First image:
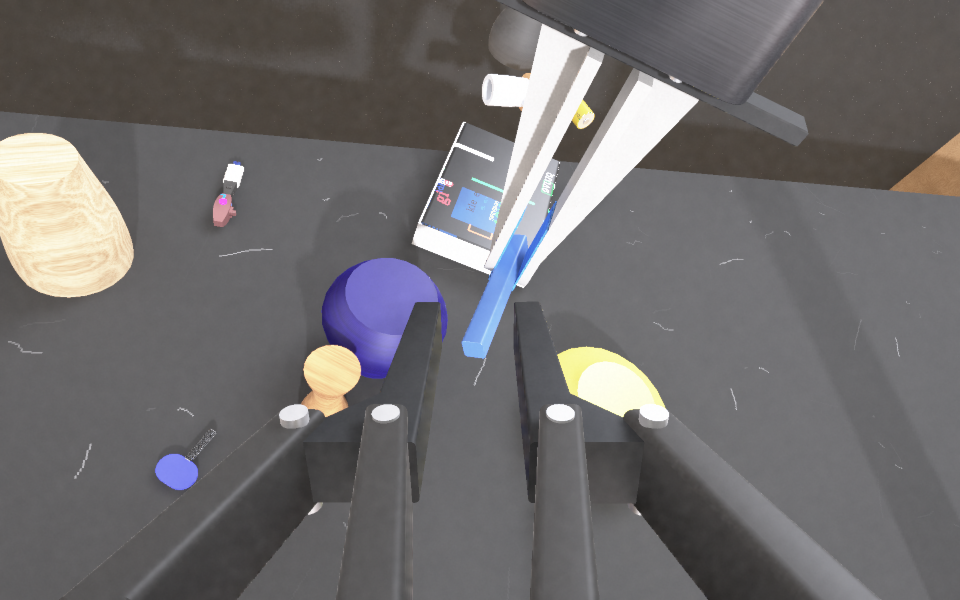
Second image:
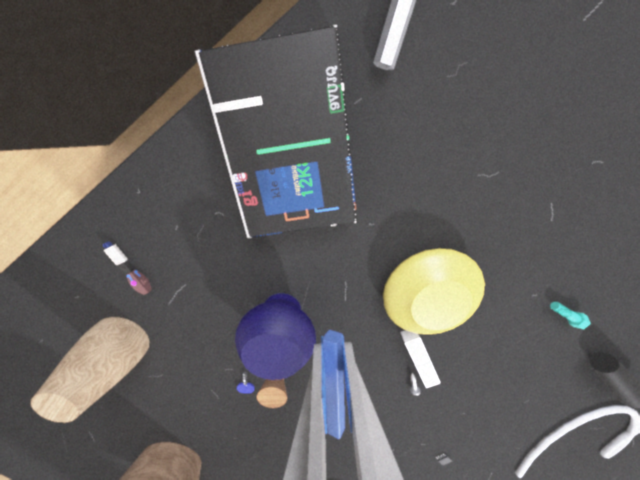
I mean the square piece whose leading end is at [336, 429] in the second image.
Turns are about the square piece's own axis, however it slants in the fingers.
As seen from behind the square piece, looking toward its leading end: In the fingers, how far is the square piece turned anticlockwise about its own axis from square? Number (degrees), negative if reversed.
-29
